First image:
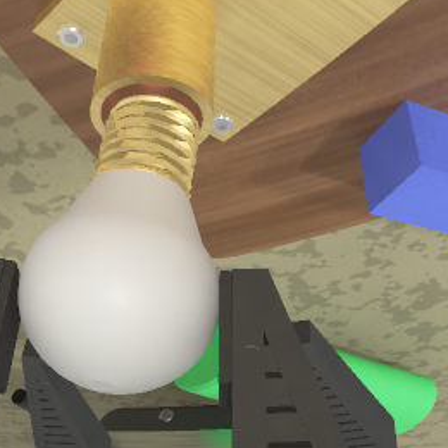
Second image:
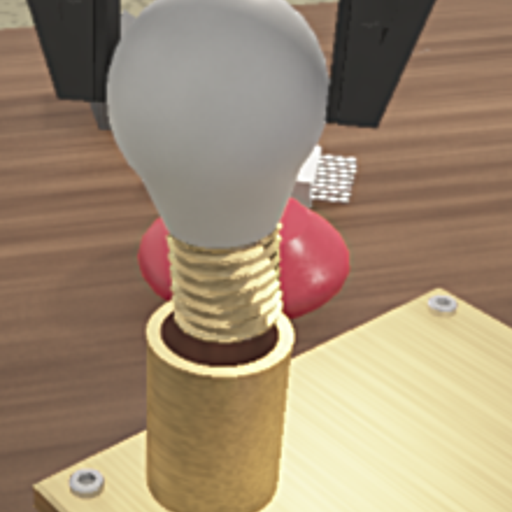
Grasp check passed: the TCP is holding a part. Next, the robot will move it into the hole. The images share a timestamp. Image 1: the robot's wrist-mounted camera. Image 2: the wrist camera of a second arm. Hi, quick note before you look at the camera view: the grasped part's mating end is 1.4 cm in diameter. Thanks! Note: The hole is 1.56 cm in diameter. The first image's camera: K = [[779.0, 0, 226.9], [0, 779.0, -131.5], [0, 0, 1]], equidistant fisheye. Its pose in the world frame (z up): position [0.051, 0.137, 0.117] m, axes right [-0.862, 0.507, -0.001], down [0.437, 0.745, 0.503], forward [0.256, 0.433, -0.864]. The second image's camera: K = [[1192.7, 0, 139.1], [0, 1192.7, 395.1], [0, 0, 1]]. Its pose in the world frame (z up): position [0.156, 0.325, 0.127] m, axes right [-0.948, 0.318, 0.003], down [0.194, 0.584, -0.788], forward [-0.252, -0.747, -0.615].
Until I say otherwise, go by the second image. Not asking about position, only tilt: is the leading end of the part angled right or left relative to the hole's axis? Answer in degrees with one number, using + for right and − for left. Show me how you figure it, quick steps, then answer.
Leading end at (226, 314)
30 mm back along its center line: (217, 93)
If it were straight, that would be at (239, 93)
The difference has a component of 22.4 px left
At about 8.89 px/mm, that's 22.4 / 8.89 = 2.5 mm
Its tail end leans asin(2.5 / 30) = 5° that way, so its leading end points right
=> +5
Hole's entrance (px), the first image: (151, 118)
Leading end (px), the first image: (154, 123)
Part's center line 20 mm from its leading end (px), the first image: (131, 235)
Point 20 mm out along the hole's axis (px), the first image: (141, 227)
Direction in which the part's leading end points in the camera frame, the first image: [0.08, -0.51, 0.86]
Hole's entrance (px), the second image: (219, 332)
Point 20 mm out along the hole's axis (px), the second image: (227, 193)
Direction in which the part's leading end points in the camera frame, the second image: [0.08, 0.79, 0.61]
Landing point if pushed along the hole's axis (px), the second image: (226, 327)
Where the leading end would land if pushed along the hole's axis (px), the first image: (155, 113)
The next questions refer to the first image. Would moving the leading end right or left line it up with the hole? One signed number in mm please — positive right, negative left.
-0.5
